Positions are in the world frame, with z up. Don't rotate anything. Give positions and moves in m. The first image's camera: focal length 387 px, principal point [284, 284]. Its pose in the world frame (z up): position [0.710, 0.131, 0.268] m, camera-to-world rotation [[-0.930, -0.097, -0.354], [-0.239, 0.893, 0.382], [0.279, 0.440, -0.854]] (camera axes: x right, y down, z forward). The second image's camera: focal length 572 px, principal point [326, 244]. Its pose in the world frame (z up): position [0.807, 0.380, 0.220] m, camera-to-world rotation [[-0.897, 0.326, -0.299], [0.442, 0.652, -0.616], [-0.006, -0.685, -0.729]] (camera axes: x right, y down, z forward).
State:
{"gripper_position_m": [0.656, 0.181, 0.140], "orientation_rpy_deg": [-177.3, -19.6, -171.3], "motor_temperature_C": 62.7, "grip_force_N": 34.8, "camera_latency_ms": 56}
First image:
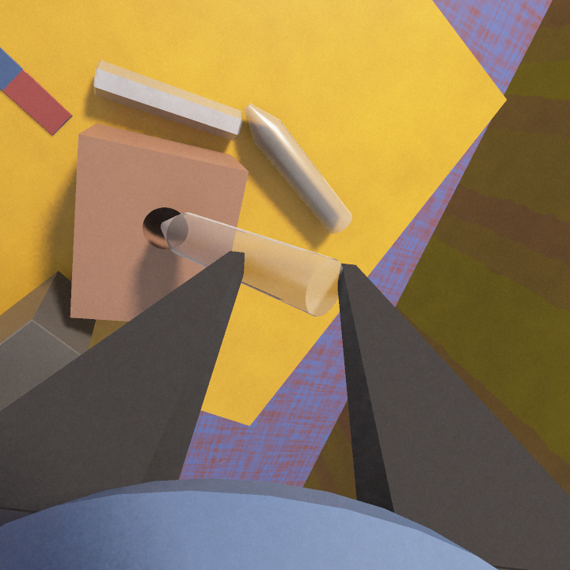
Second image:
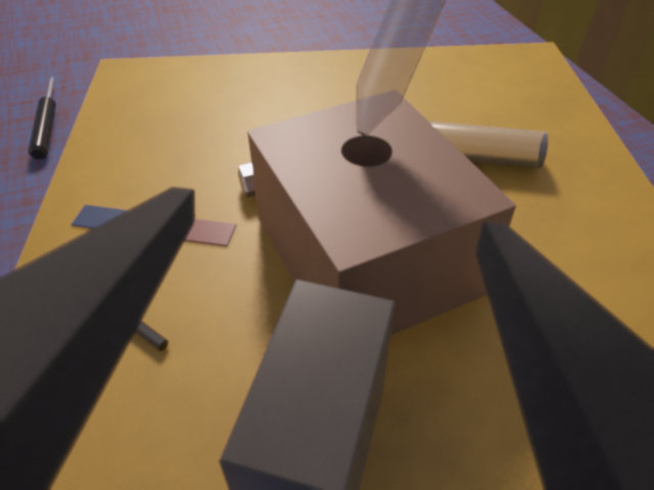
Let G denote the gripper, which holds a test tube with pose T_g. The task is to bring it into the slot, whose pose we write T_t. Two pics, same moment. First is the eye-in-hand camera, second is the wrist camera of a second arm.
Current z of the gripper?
0.140 m
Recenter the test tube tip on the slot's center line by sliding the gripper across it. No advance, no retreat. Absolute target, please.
[0.655, 0.185, 0.140]
